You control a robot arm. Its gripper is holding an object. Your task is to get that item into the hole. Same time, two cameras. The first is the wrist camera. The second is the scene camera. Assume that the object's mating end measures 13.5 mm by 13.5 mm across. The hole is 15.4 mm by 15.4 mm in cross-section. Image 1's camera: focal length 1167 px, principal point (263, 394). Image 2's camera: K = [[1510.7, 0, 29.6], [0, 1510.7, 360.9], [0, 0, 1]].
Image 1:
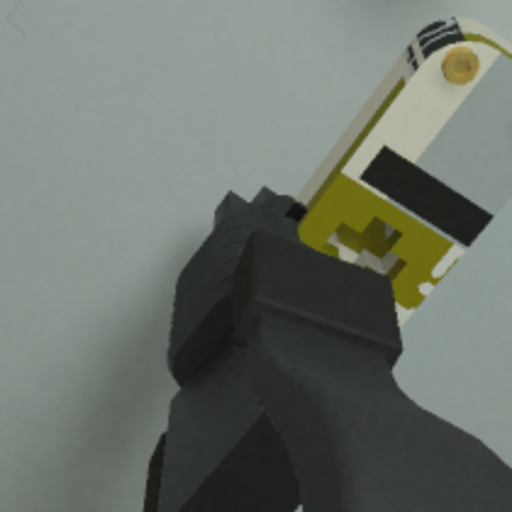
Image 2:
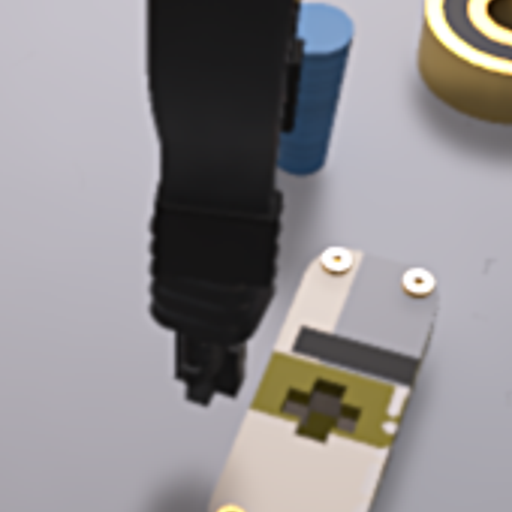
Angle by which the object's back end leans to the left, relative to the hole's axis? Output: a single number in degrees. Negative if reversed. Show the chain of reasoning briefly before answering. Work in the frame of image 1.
Leading end at (252, 219)
50 mm back along its center line: (251, 359)
If it were straight, that would be at (250, 370)
The difference has a component of 1.9 px to the right
At about 6.84 px/mm, that's 1.9 / 6.84 = 0.3 mm
Its back end leans asin(0.3 / 50) = 0° that way
So: 0
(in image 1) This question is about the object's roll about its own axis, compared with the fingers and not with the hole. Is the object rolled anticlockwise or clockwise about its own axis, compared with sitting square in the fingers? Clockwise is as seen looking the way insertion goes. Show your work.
Across its leading end, its midline runs from (223, 199) to (281, 238)
Square in the fingers, that would run from (219, 207) to (285, 231)
So it's rolled about 14° clockwise
So: clockwise
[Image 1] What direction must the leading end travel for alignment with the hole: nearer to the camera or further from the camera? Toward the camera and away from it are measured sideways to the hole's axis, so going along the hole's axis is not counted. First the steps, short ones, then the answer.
Image 1: leading end at (252, 219), hole at (364, 255)
Image 2: leading end at (209, 381), hole at (320, 410)
Let g be the gap along the axis, d the offset away from image 1's camera, and s the offset to the right in image 1
s ≈ -20.1 mm
In image 1 it looks -9.9 mm out along the axis: 0.47 g + 0.88 d + 0.08 s = -9.9
In image 2 it looks 2.1 mm out along the axis: 0.59 g - 0.71 d + 0.4 s = 2.1
Solving: g = 3.6 mm, d = -11.3 mm
So: further
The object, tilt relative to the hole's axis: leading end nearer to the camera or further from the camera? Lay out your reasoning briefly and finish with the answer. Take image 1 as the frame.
If it were straight, the object would be seen about 26° from end-on
It's seen about 24° from end-on
Its back end leans 26 - 24 = 2° nearer to the camera, so its leading end points further from the camera
So: further
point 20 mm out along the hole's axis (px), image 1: (373, 309)
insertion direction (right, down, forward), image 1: [0.00, -0.57, 0.82]
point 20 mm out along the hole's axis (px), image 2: (330, 350)
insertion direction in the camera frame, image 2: [0.06, 0.61, 0.79]
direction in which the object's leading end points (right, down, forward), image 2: [0.06, 0.63, 0.77]
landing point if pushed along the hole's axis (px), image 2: (208, 392)
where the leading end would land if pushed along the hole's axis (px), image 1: (252, 210)
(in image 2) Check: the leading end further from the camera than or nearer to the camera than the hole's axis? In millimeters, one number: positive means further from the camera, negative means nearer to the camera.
1.4
